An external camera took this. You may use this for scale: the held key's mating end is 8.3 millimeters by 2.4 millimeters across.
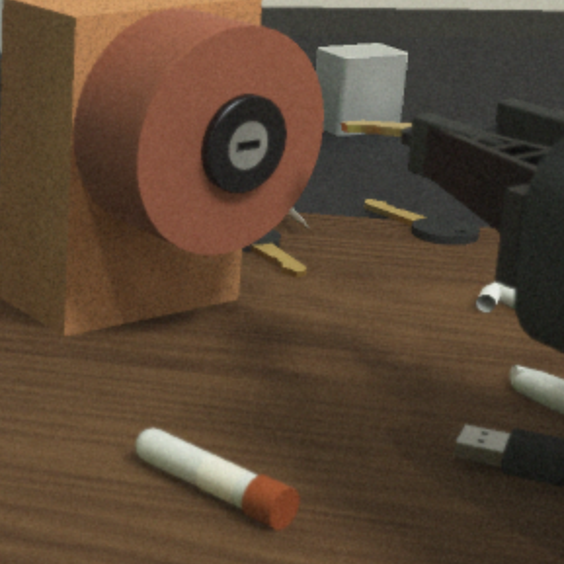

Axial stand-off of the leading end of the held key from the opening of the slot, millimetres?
12.4 mm
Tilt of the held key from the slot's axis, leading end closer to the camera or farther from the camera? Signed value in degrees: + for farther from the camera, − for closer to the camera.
6
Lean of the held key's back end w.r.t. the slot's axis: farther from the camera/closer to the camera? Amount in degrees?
closer, 6°
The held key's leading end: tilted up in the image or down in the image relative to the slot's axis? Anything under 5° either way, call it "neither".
down
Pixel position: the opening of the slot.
(248, 145)
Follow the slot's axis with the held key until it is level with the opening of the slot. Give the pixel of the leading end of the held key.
(315, 117)
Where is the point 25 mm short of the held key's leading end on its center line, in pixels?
(405, 130)
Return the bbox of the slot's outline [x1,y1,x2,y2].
[236, 139, 260, 152]
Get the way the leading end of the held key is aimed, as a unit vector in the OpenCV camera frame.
[-0.40, -0.15, 0.90]
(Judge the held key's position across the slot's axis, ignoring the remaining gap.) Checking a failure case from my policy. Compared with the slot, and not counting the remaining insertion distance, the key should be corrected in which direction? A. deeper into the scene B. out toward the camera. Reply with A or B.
B
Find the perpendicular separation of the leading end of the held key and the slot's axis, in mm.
25.2 mm
